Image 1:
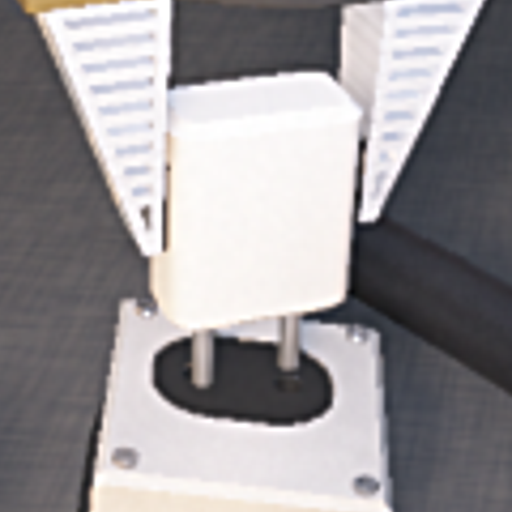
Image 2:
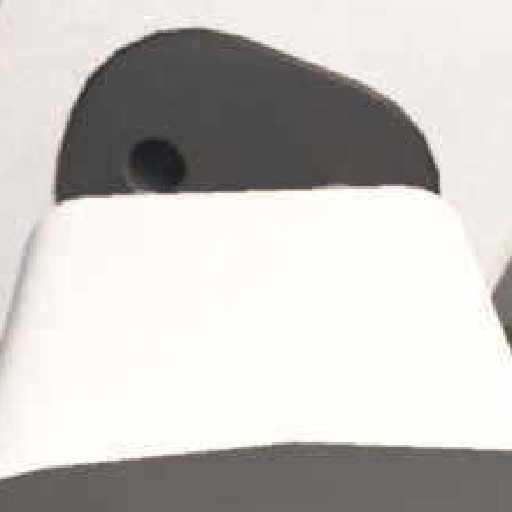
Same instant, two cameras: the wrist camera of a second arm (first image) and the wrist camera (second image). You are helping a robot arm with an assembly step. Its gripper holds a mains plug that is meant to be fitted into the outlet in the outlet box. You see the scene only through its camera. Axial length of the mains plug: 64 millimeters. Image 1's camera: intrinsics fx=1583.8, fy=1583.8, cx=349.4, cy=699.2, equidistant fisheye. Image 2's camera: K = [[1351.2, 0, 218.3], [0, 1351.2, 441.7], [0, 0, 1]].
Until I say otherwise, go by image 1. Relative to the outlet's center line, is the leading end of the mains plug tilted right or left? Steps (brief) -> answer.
Leading end at (245, 373)
50 mm back along its center line: (254, 160)
If it were straight, that would be at (281, 163)
The difference has a component of 27.0 px left
At about 5.28 px/mm, that's 27.0 / 5.28 = 5.1 mm
Its tail end leans asin(5.1 / 50) = 6° that way, so its leading end points right
Answer: Right

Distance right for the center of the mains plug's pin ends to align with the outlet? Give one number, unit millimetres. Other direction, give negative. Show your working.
Leading end at (245, 373), outlet at (243, 378)
Gap along the axis ≈ 1.2 mm
Pushed straight in, it lands at (245, 378)
Its miss has a component of 2.0 px right
Scale that way ≈ 4.8 px/mm
Offset = 2.0 / 4.8 = 0.4 mm
Answer: -0.4

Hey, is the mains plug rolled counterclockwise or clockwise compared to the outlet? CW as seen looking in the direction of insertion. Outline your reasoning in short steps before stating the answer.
Across its leading end, its midline runs from (192, 383) to (297, 363)
Matched to the outlet, that would run from (190, 371) to (301, 375)
So it's rolled about 22° counterclockwise
Answer: Counterclockwise

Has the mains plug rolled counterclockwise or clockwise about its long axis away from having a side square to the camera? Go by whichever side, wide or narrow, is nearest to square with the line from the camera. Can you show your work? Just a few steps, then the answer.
Across its leading end, its midline runs from (192, 383) to (297, 363)
Square to the camera, that would run from (190, 371) to (301, 375)
So it's rolled about 21° counterclockwise
Answer: Counterclockwise
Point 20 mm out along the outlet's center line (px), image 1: (256, 298)
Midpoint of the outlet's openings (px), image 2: (244, 202)
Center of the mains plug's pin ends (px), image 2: (240, 205)
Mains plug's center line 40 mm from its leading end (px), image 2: (252, 424)
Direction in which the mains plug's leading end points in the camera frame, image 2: [-0.01, -0.56, 0.83]
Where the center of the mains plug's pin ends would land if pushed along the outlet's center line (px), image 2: (240, 200)

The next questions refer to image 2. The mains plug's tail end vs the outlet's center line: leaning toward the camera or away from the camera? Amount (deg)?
Away, 1°
